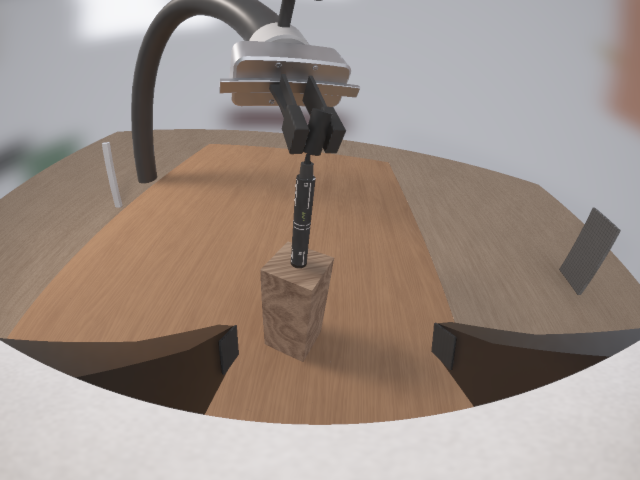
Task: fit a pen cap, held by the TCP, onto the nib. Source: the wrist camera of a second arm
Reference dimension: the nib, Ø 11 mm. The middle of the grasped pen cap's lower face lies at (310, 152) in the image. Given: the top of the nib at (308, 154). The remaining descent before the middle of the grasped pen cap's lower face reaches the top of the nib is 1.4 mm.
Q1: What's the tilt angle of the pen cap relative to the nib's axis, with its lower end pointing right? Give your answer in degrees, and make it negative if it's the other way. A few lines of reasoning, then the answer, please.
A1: Lower end at (310, 152)
30 mm back along its center line: (321, 114)
If it were straight, that would be at (314, 113)
The difference has a component of 6.8 px right
At about 1.4 px/mm, that's 6.8 / 1.4 = 4.9 mm
Its top leans asin(4.9 / 30) = 9° that way, so its lower end points left
Answer: -9

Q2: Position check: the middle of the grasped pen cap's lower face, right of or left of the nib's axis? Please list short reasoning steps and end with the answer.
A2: Lower end at (310, 152), nib at (308, 154)
Gap along the axis ≈ 1.4 mm
Pushed straight on, it lands at (310, 154)
Its miss has a component of 2.6 px right
Scale that way ≈ 1.34 px/mm
Offset = 2.6 / 1.34 = 1.9 mm
Answer: right
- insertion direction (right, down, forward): [-0.11, 0.82, 0.57]
